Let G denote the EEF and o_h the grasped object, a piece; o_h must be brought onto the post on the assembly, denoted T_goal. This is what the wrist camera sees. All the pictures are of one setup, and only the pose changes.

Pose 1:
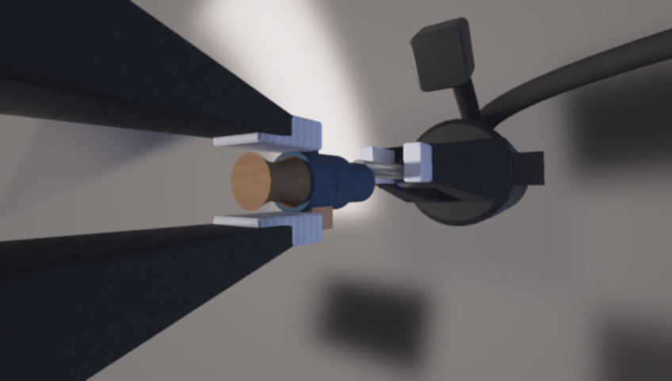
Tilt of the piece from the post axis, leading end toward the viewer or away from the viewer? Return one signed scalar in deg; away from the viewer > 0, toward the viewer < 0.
-3
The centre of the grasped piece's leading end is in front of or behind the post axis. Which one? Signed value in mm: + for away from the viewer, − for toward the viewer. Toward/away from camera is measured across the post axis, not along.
-2
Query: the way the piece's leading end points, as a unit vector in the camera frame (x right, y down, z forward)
[0.58, -0.01, 0.81]

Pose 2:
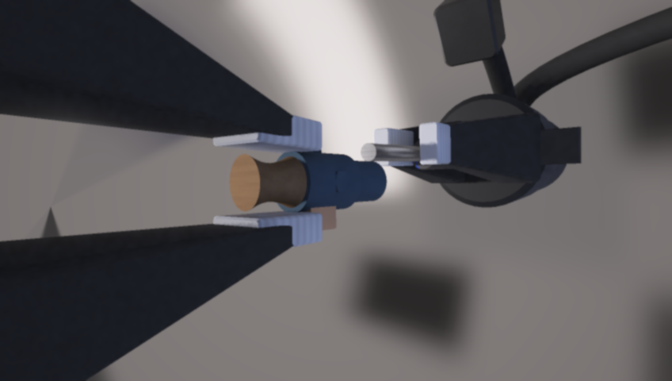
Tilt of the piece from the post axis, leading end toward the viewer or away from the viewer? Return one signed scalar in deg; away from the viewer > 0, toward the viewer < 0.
-7
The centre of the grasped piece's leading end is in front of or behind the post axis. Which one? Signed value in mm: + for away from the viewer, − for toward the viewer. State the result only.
-2
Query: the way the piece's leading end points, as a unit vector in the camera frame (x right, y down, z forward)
[0.71, -0.03, 0.71]

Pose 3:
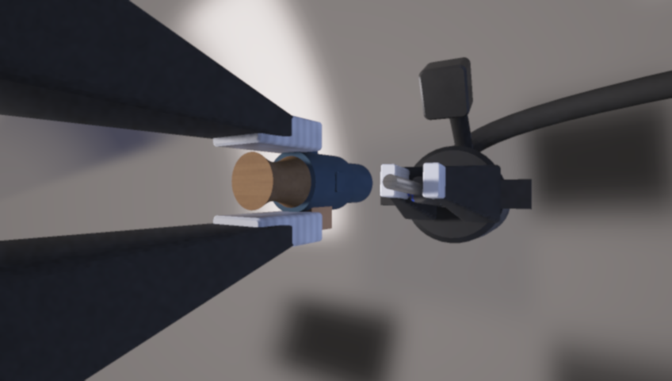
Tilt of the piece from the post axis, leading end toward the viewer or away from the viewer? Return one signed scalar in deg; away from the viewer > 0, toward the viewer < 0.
-5
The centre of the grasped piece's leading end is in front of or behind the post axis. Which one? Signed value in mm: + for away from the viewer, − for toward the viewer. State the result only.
3
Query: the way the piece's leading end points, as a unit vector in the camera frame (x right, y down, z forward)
[0.56, -0.01, 0.83]

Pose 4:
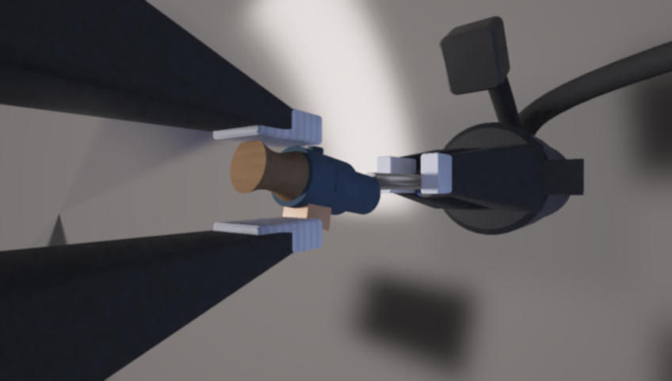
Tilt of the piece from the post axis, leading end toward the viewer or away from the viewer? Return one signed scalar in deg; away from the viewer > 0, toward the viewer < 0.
-2
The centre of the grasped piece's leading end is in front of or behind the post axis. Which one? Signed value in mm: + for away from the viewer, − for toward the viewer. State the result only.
0
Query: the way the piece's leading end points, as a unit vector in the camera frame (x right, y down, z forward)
[0.64, 0.16, 0.75]

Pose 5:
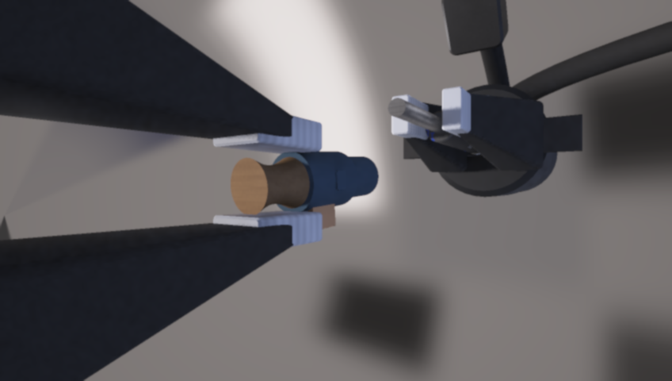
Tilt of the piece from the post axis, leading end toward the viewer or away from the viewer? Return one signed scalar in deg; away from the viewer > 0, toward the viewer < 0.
-3
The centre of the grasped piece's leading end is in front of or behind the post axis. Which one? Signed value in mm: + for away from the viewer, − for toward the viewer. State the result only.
5
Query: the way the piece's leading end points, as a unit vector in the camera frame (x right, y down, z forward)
[0.62, -0.09, 0.78]
